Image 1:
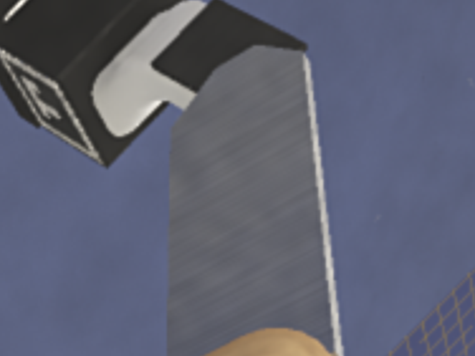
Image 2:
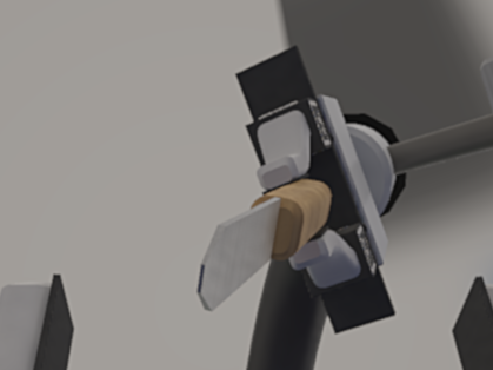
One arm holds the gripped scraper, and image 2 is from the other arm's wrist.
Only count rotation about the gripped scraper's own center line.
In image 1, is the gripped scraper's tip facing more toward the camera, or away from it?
away
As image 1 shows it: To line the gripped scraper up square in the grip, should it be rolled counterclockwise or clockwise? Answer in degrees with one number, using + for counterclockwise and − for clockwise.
-32
